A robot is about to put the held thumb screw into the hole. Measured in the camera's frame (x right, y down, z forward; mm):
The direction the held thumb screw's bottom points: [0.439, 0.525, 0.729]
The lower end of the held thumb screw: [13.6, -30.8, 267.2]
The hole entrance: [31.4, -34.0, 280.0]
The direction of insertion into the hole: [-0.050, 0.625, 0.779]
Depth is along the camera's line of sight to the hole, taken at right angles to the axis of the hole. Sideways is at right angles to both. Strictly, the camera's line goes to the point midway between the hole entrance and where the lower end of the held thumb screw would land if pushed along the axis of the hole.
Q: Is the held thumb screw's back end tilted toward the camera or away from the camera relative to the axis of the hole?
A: Toward

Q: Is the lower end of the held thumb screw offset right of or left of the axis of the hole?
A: Left

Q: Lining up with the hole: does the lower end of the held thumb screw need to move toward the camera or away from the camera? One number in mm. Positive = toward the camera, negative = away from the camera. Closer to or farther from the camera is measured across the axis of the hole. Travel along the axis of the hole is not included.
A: -13.3

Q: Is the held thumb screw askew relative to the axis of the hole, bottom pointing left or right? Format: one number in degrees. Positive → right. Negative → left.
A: 28
